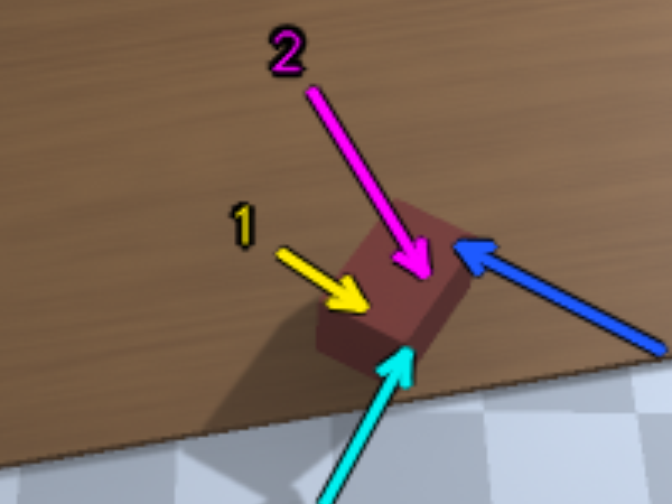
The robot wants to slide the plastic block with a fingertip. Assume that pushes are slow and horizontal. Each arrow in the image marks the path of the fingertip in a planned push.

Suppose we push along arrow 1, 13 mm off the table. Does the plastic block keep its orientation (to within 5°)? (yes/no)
no

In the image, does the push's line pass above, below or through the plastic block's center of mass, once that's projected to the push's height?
Below it

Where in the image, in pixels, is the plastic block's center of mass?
[396, 293]

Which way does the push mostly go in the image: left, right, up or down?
right

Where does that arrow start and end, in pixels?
From [282, 253] to [361, 306]
